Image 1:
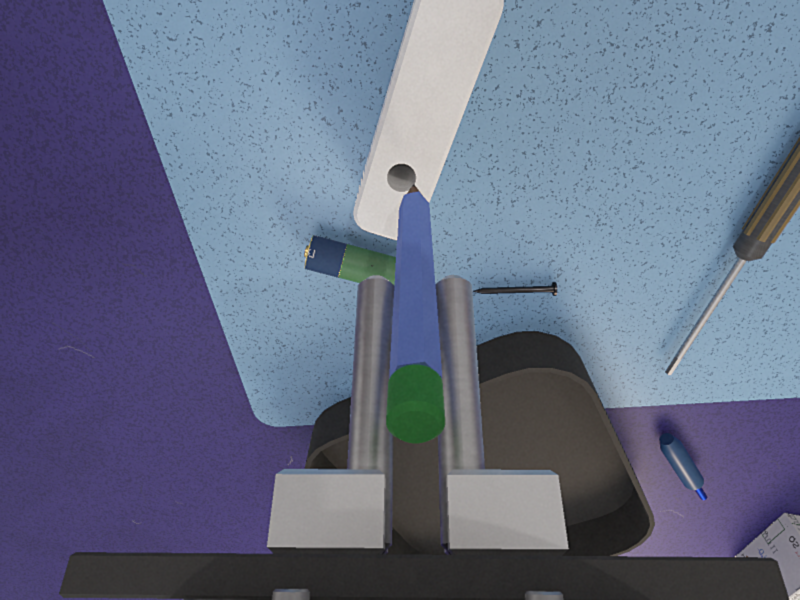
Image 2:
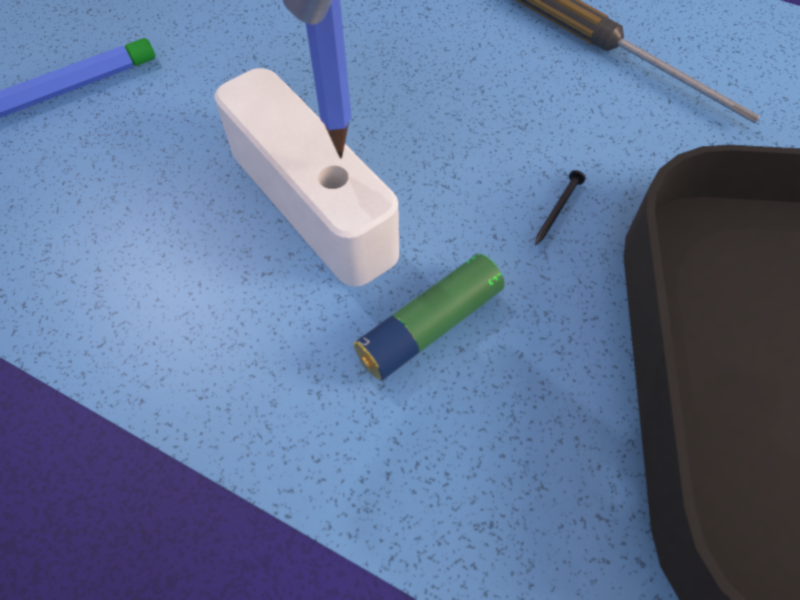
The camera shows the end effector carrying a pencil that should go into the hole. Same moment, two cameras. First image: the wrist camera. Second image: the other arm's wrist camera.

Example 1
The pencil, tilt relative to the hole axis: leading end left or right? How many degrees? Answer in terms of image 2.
0°
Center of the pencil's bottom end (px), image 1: (413,185)
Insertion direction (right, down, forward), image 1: [0.02, -0.55, 0.84]
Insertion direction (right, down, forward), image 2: [0.01, 0.51, 0.86]
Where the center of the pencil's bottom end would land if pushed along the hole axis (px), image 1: (413,179)
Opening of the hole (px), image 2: (333,177)
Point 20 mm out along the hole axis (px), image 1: (400,201)
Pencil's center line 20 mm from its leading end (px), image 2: (334,108)
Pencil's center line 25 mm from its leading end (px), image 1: (414,218)
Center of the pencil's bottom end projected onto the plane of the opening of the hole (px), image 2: (342,169)
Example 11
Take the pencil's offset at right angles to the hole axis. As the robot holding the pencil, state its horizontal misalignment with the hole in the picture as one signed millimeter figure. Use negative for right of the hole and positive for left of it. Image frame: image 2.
-3 mm
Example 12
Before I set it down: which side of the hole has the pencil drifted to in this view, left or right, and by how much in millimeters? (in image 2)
Right, 3 millimeters
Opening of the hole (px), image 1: (401,177)
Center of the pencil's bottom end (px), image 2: (340,157)
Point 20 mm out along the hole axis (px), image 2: (326,130)
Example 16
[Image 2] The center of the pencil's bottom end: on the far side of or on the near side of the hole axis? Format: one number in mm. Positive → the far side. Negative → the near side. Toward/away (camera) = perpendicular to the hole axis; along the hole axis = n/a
+3
